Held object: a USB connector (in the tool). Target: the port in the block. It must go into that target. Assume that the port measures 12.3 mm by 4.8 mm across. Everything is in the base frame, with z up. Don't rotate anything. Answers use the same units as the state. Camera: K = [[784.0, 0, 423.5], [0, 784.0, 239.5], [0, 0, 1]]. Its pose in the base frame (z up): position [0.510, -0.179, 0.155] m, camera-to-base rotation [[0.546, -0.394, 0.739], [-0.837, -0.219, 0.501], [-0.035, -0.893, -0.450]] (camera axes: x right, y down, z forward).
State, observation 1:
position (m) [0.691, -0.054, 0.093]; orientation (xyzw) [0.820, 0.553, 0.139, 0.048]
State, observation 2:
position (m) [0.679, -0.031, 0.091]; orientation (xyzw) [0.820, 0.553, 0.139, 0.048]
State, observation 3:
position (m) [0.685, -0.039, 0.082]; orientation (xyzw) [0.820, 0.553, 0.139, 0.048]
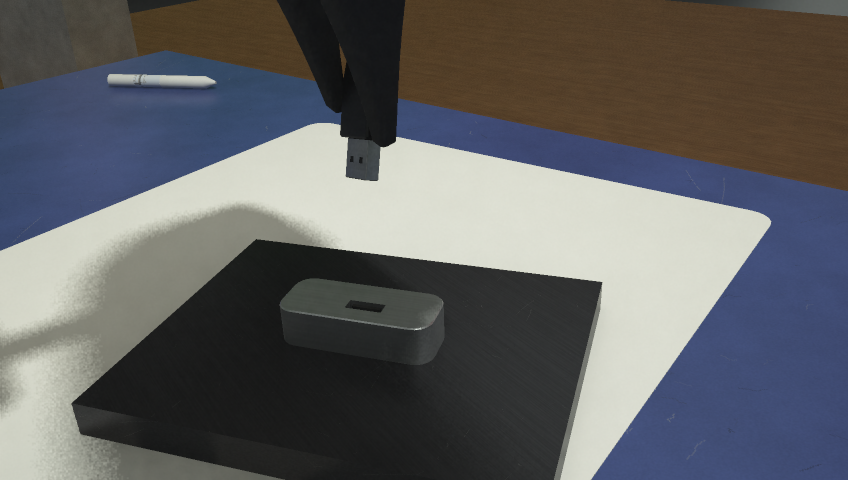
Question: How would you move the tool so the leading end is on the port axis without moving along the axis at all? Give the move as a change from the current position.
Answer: [-0.004, -0.001, 0.000]
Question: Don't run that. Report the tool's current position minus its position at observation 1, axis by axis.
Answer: [-0.006, 0.015, -0.011]
